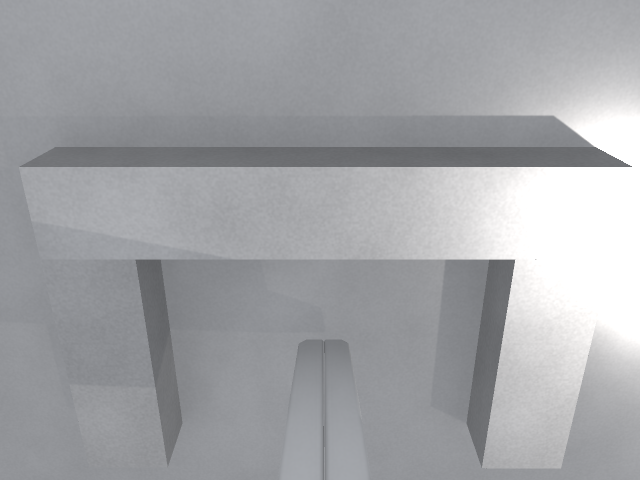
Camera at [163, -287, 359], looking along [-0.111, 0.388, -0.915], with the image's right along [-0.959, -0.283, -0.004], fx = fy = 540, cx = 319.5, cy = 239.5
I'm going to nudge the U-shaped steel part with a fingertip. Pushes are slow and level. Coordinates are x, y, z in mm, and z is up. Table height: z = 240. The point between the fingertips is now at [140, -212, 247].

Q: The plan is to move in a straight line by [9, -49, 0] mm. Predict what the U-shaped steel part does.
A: It slides along with almost no turn.

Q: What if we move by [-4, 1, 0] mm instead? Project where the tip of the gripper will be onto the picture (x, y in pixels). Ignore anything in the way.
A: [336, 352]
